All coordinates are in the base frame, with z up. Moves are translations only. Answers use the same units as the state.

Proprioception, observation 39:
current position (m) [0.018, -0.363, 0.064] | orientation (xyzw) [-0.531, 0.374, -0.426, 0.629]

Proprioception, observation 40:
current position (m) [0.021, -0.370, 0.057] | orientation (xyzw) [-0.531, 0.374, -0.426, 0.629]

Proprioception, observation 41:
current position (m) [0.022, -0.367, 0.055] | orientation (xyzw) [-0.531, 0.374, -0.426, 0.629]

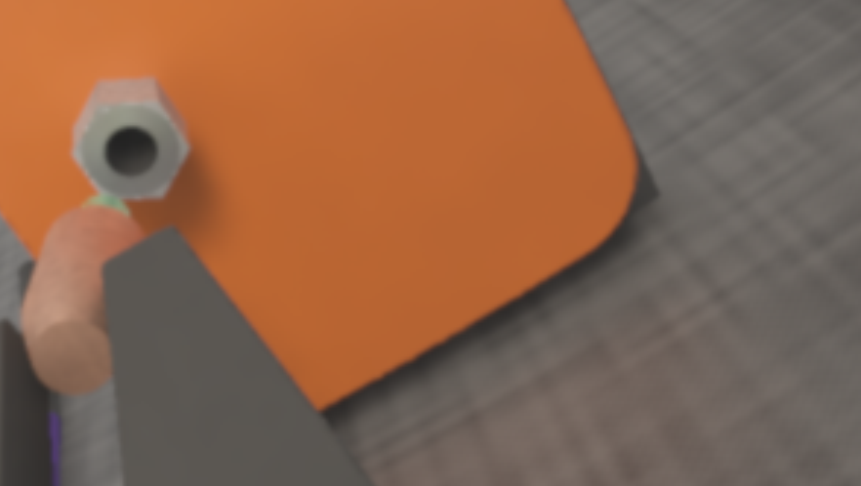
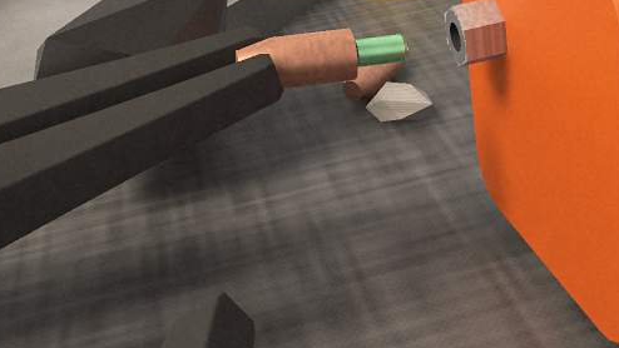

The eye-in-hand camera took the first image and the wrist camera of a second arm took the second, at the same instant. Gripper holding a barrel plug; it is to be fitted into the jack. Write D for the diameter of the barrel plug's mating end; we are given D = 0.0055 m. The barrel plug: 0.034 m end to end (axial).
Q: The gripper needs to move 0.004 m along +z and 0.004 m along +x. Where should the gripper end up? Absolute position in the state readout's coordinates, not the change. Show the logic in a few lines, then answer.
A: Now at [0.022, -0.367, 0.055]
Move by [0.004, 0.000, 0.004]
x: 0.022 + 0.004 = 0.026
y: -0.367 + 0.000 = -0.367
z: 0.055 + 0.004 = 0.059
So: [0.026, -0.367, 0.059]
